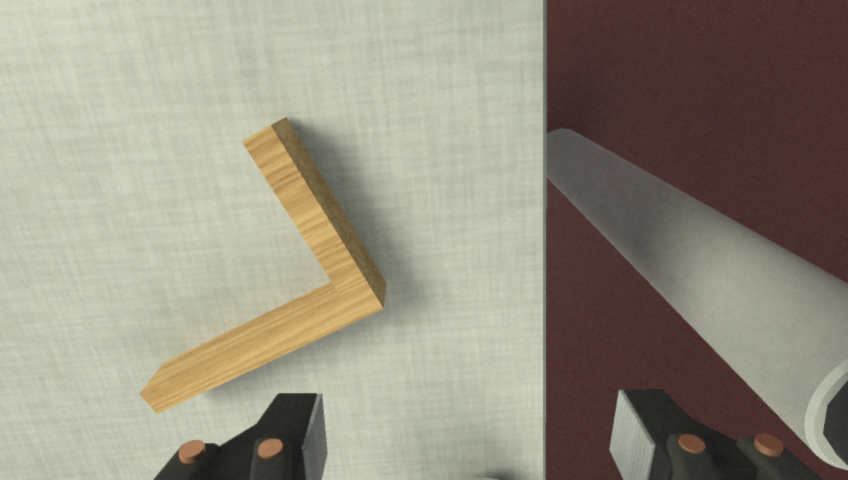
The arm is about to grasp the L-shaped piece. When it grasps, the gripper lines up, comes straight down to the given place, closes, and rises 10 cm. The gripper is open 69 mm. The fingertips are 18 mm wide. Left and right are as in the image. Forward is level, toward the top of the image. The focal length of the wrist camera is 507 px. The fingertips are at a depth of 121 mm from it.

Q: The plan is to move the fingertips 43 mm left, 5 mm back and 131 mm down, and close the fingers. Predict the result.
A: It's held firmly, and lifts cleanly.

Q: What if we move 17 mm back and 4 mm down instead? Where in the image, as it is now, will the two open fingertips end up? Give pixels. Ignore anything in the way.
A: [332, 465] and [599, 462]

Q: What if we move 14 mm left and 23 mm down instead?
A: [290, 367] and [536, 365]

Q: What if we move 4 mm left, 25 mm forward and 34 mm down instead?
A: [325, 269] and [568, 267]

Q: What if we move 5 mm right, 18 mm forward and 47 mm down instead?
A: [362, 272] and [582, 270]
